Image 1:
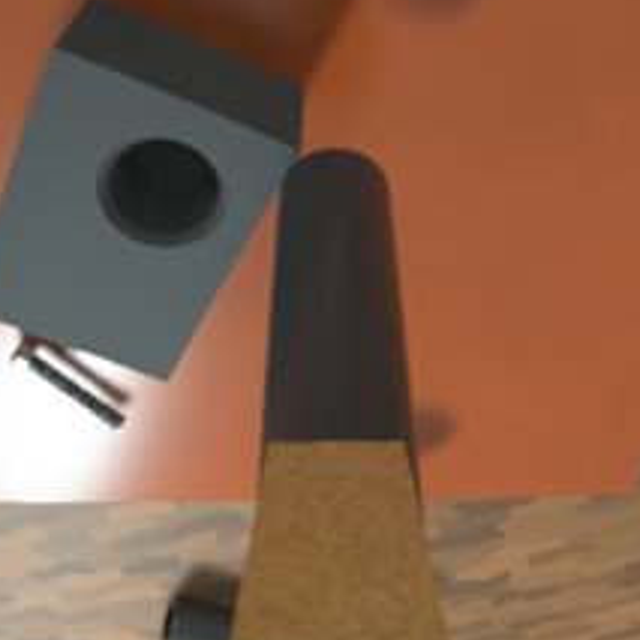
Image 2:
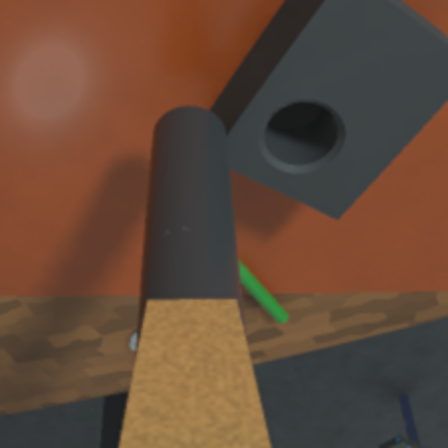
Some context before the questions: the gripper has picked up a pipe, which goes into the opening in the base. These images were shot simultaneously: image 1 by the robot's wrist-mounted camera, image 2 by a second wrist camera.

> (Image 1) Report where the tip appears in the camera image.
(334, 196)
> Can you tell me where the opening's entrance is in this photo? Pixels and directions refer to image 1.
(161, 193)
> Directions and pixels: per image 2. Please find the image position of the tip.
(189, 137)
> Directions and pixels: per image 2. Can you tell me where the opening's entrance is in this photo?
(302, 138)
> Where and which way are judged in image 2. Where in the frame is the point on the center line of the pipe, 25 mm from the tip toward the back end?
(189, 185)
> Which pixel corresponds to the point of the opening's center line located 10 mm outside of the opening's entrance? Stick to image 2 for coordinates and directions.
(307, 155)
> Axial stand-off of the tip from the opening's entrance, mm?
2 mm
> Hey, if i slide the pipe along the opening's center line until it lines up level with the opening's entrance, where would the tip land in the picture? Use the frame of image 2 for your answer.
(189, 134)
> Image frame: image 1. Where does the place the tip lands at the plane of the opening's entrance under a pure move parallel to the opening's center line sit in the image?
(334, 192)
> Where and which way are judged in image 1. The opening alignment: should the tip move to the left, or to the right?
left
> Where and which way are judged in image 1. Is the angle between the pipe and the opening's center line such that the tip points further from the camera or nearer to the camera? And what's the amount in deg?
0 deg
